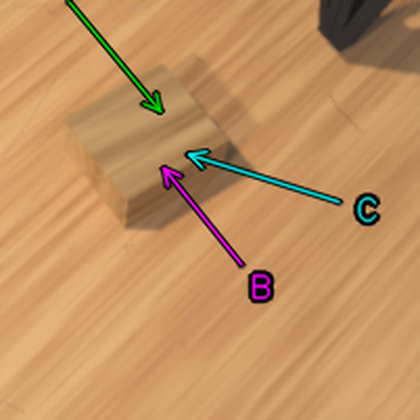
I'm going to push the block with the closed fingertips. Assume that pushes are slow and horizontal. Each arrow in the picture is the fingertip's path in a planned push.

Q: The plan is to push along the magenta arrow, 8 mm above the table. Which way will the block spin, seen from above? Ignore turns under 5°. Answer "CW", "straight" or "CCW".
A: straight
